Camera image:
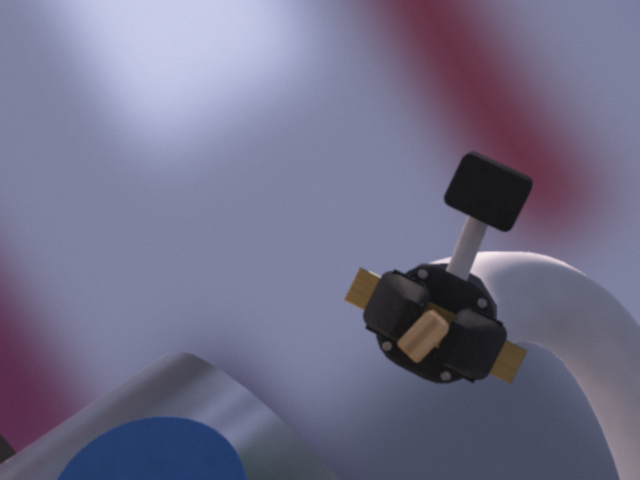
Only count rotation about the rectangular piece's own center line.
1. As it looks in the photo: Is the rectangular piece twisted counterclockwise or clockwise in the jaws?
clockwise
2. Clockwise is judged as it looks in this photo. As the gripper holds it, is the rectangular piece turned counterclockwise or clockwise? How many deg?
clockwise, 17 deg
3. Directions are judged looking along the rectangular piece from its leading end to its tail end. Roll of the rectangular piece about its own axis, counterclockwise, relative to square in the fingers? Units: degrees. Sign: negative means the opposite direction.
-17
